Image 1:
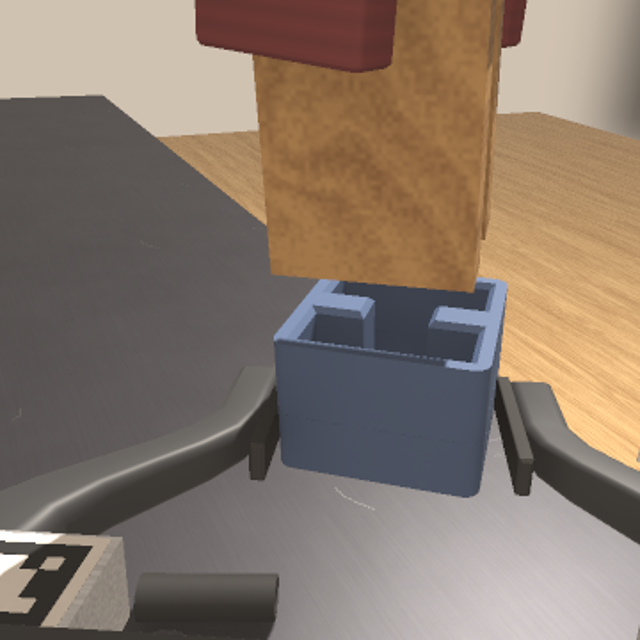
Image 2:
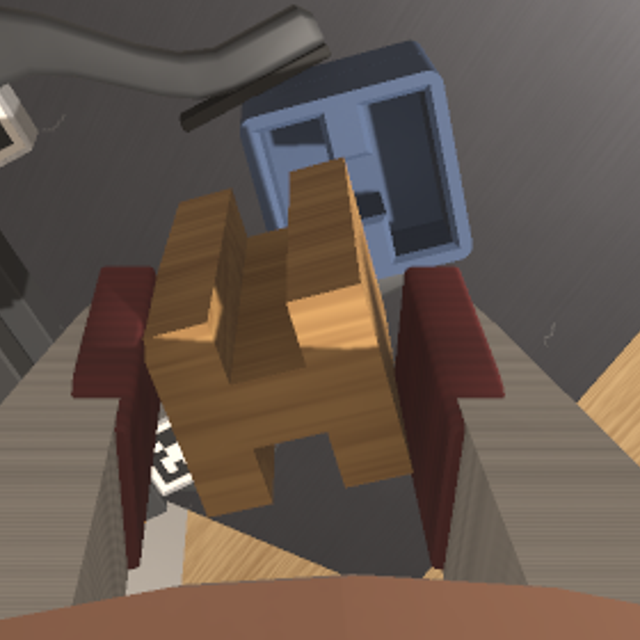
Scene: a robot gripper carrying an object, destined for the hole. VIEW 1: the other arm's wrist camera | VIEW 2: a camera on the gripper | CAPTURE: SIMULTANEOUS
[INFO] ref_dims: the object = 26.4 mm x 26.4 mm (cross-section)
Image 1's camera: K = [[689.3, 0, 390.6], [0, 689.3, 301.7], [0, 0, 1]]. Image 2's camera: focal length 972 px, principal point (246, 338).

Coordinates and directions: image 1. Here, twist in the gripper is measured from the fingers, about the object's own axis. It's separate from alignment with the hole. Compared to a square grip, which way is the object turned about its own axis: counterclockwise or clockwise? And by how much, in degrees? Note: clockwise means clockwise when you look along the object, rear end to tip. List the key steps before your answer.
Across its tip, its midline runs from (302, 237) to (482, 251)
Square in the fingers, that would run from (314, 228) to (475, 262)
So it's rolled about 17° counterclockwise
So: counterclockwise, 17 deg

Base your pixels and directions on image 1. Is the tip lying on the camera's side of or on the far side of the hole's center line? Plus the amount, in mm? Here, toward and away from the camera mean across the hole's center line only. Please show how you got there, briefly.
Image 1: tip at (390, 244), hole at (400, 308)
Image 2: tip at (284, 256), hole at (359, 191)
Let g be the gap along the axis, d the offset away from image 1's camera, and s the offset to the right in image 1
s ≈ -1.8 mm
In image 1 it looks 9.1 mm out along the axis: 0.9 g + 0.44 d = 9.1
In image 2 it looks -13.9 mm across the axis (right is positive): 0.98 d + 0.2 s = -13.9
Solving: g = 16.9 mm, d = -13.8 mm
So: camera's side, 13.8 mm

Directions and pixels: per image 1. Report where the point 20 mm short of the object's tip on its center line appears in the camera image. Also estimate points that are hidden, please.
(390, 102)

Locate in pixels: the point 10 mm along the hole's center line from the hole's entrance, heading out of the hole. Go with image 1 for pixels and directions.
(402, 254)

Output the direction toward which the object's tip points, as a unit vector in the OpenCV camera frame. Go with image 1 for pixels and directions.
[0.00, 0.89, 0.45]

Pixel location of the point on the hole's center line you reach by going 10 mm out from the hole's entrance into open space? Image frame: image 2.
(364, 212)

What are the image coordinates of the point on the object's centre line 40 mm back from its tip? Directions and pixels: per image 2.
(279, 384)

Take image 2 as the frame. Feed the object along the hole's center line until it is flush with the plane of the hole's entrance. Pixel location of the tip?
(282, 216)

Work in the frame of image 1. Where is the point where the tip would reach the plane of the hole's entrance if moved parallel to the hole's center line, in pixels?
(388, 347)

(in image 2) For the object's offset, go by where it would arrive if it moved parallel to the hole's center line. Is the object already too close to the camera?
No

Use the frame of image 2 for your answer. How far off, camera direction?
2.6 mm too far from the camera.
